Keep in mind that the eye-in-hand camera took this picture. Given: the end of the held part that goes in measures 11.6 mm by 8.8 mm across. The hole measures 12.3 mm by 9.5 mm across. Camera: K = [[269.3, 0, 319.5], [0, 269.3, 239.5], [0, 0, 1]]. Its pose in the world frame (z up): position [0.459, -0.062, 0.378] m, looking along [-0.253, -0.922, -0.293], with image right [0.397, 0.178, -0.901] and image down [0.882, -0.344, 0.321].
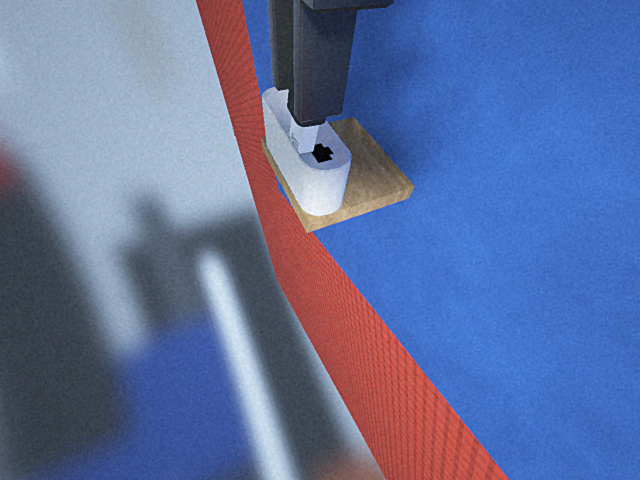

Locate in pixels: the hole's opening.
(319, 152)

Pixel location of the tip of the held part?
(301, 143)

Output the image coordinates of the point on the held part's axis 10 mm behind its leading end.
(304, 124)

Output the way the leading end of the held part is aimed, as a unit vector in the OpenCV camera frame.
[-0.19, 0.46, 0.87]

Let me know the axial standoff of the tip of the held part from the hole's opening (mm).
4

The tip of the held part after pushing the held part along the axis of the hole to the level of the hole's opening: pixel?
(300, 150)

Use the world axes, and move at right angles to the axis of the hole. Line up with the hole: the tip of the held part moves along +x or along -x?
+x

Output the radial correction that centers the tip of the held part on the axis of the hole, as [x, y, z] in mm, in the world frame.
[4.2, 1.0, -7.5]

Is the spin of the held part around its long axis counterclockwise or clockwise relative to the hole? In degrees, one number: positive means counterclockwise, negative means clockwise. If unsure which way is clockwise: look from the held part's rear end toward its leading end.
0

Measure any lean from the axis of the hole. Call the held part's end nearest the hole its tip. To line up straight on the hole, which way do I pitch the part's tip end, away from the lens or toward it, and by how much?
Toward the lens, 5°

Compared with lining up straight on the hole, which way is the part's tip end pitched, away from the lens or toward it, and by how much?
Away from the lens, 5°

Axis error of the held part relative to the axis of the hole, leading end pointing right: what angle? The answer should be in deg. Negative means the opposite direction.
-7

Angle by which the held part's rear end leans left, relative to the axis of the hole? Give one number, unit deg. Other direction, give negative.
-7

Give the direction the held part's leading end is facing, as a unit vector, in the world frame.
[0.11, -0.99, 0.07]

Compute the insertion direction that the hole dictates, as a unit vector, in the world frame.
[0.24, -0.97, 0.00]
